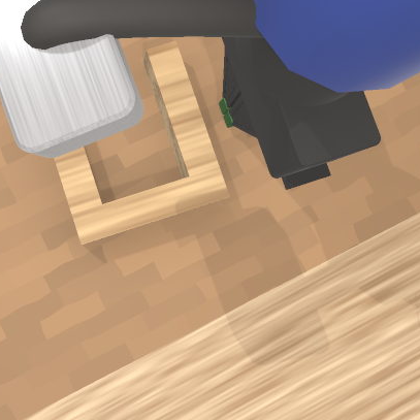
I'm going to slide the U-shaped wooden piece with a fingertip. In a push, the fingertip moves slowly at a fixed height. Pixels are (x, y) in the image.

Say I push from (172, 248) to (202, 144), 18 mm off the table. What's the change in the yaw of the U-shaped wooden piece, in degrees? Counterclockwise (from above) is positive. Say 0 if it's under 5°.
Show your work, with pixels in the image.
In the image, it goes mostly up.
The center of mass is at (132, 157).
The push's line passes right of the center of mass.
Pushing up, right of the center of mass, turns it counterclockwise.
Answer: 31
